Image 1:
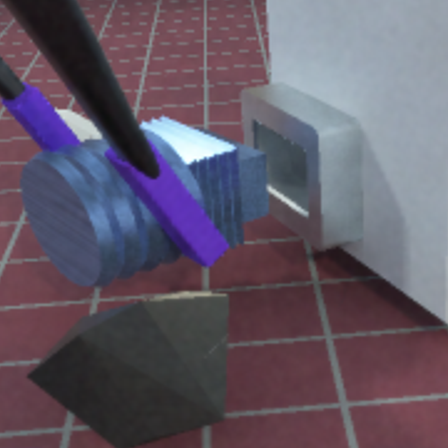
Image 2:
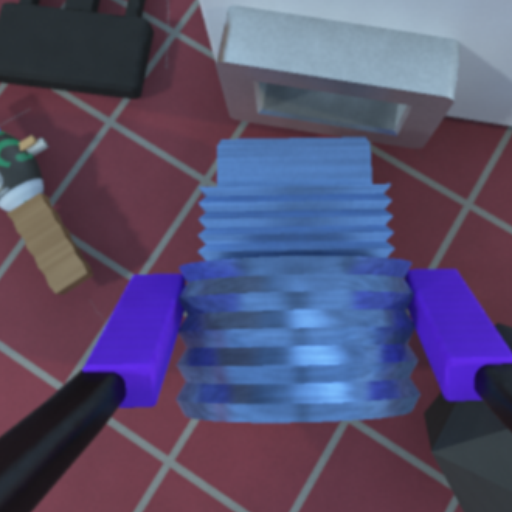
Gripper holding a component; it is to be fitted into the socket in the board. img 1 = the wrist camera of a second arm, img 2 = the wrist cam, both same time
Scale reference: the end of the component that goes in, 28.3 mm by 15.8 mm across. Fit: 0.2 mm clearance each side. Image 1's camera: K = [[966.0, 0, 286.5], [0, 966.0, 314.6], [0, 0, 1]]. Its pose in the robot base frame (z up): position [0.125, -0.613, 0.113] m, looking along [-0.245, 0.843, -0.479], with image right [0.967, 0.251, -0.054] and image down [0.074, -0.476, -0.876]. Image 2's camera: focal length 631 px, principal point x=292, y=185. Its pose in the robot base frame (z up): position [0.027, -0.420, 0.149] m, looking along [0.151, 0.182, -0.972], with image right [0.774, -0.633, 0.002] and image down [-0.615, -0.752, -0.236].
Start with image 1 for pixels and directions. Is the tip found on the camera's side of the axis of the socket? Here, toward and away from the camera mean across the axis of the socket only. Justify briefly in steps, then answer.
Image 1: tip at x=236, y=168, socket at x=279, y=167
Image 2: tip at x=293, y=150, socket at x=329, y=109
Let g be the gap along the axis, d the offset away from image 1's camera, and s the offset downward in image 1
s ≈ -2.0 mm
In image 1 it looks 10.9 mm out along the axis: 0.92 g + 0.4 d = 10.9
In image 2 it looks -5.8 mm across the axis (right is positive): -0.93 d + 0.37 s = -5.8
Solving: g = 9.5 mm, d = 5.4 mm
So: no

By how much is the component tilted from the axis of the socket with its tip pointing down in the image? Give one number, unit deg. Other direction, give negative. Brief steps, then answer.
Tip at x=236, y=168
30 mm back along its center line: x=132, y=200
If it were straight, that would be at x=123, y=193
The difference has a component of 8.4 px down in the image
At about 4.22 px/mm, that's 8.4 / 4.22 = 2.0 mm
Its rear end leans asin(2.0 / 30) = 4° that way, so its tip points up in the image
So: -4

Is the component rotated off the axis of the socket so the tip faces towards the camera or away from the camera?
away
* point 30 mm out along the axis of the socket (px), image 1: x=168, y=192
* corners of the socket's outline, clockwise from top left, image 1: x=253, y=122, x=304, y=152, x=307, y=215, x=258, y=180
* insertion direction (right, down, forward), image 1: [0.89, -0.26, 0.37]
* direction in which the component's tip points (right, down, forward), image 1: [0.79, -0.33, 0.51]
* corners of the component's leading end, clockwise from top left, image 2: x=221, y=139, x=365, y=137, x=356, y=159, x=228, y=161
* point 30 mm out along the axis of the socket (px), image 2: x=305, y=256
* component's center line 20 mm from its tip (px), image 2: x=295, y=250
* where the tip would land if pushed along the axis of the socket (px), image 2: x=301, y=105
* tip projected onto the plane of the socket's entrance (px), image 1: x=269, y=161
